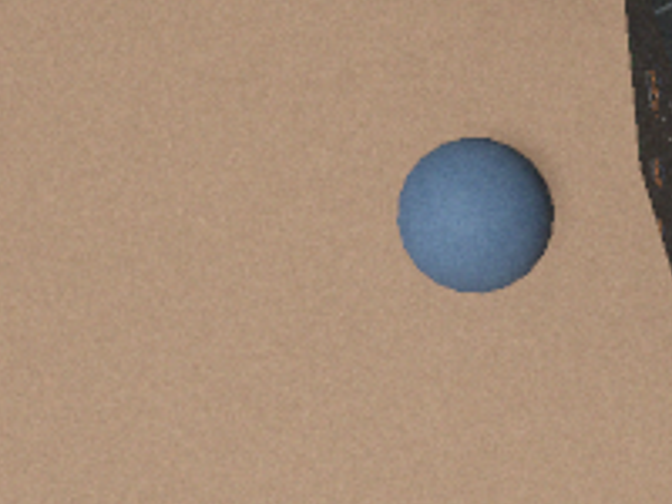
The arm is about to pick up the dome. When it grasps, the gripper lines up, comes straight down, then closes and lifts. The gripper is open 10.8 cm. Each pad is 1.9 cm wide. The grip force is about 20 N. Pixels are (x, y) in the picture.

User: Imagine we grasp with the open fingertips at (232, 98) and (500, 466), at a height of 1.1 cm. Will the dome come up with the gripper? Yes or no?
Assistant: No
